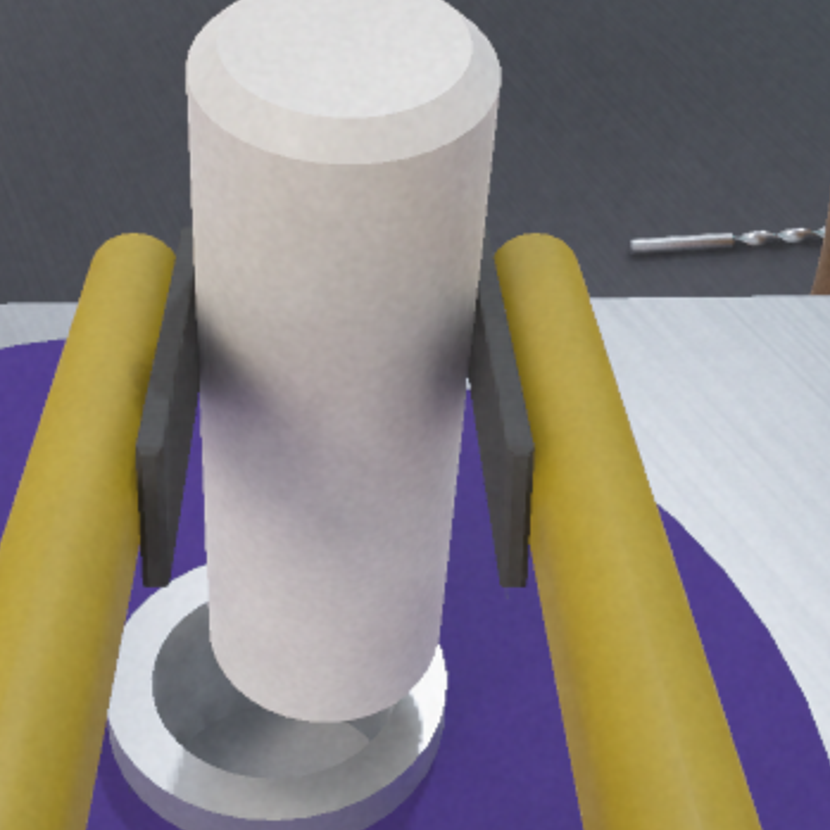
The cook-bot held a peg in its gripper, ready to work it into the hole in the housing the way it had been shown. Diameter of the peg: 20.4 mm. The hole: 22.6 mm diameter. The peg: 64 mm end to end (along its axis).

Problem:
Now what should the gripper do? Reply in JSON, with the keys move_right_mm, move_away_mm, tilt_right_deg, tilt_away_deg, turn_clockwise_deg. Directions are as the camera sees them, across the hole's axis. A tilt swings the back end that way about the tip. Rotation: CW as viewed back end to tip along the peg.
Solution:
{"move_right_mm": -4.4, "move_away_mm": 0.2, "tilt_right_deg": -1, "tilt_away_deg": 5, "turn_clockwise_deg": 0}
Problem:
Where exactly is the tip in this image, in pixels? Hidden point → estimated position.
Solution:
(324, 637)
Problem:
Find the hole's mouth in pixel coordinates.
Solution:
(275, 675)
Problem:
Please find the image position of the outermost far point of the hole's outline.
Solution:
(276, 584)
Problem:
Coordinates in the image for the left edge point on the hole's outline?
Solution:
(151, 677)
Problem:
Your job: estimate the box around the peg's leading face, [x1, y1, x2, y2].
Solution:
[233, 565, 415, 714]
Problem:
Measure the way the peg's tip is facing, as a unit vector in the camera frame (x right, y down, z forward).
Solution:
[-0.02, 0.73, 0.69]
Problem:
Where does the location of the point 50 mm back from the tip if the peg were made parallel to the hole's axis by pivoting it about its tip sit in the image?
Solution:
(325, 168)
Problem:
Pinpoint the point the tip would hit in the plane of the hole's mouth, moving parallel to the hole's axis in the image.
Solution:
(324, 676)
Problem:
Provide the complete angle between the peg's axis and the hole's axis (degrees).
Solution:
5.2 deg
